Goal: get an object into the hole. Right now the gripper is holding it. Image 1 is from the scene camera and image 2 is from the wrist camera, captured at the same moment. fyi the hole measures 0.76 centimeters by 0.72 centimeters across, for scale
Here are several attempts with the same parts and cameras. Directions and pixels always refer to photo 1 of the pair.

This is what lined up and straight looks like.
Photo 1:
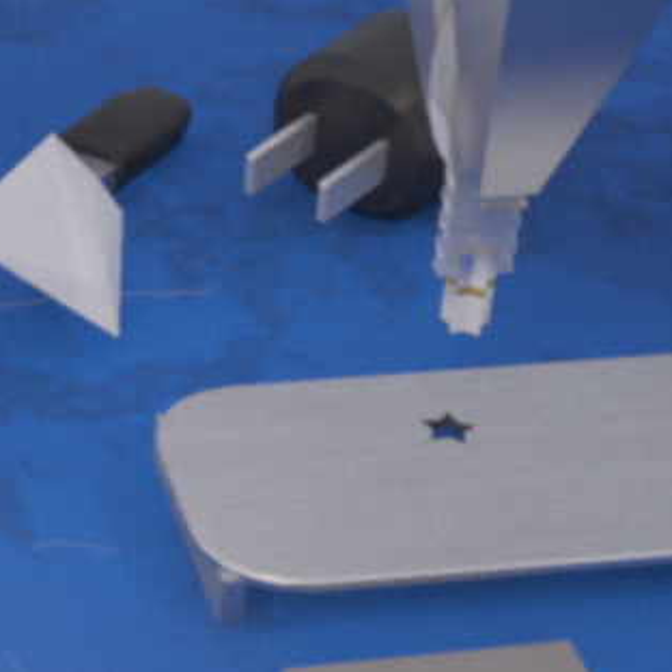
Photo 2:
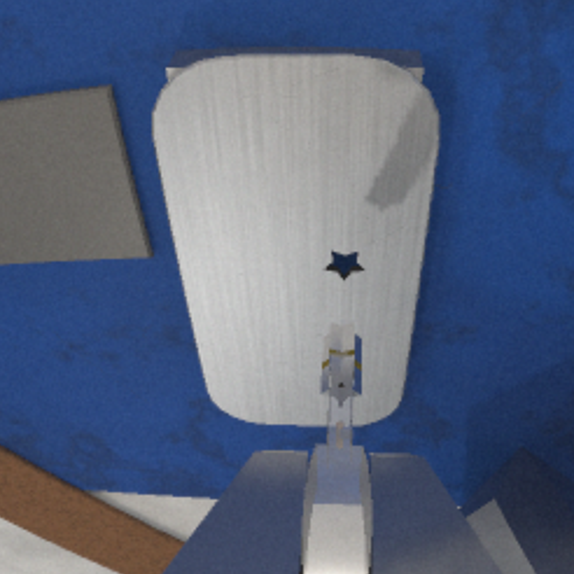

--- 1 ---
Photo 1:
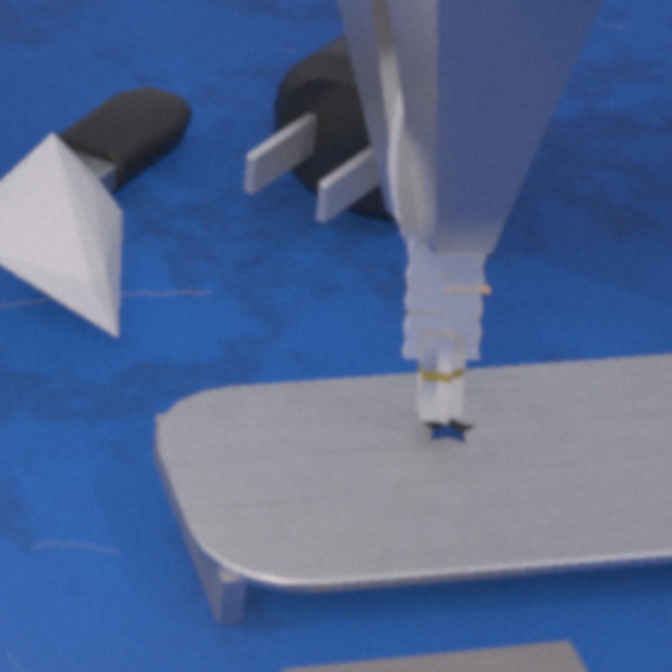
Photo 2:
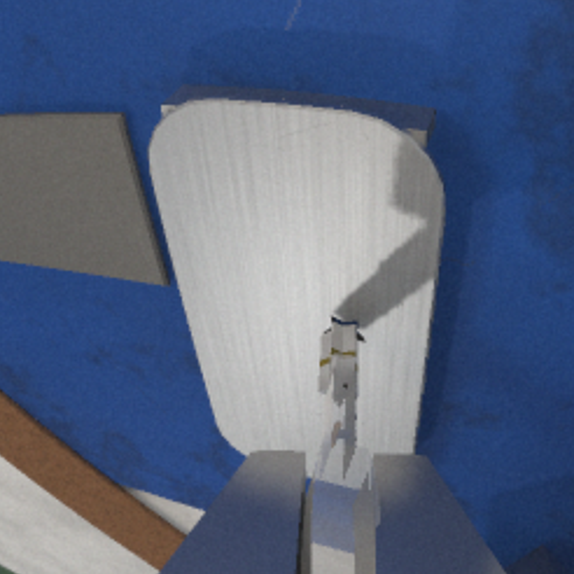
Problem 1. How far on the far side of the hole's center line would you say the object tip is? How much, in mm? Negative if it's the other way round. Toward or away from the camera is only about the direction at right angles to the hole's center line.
-0.6
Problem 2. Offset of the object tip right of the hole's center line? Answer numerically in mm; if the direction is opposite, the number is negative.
-1.6
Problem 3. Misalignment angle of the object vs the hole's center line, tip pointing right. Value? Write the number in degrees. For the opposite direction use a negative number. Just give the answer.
5
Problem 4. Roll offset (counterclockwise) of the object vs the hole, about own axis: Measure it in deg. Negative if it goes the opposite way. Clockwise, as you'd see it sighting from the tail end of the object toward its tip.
-12
